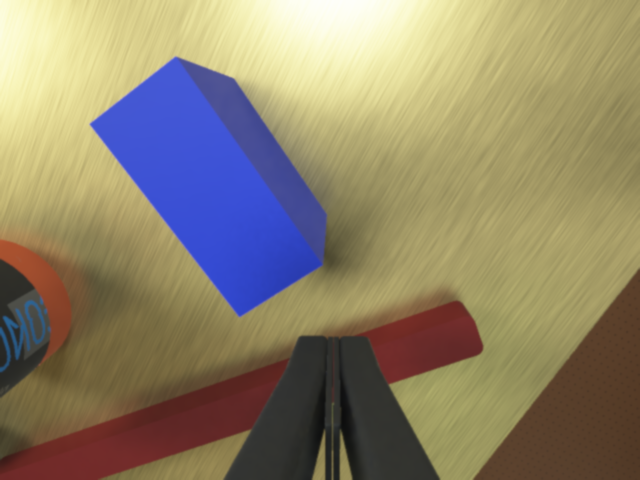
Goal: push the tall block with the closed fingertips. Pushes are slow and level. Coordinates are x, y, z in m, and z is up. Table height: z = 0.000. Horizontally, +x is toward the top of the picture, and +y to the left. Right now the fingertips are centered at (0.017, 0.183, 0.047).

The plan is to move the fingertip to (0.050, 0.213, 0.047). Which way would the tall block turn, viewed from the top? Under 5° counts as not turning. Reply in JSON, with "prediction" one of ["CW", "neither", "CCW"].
{"prediction": "CW"}
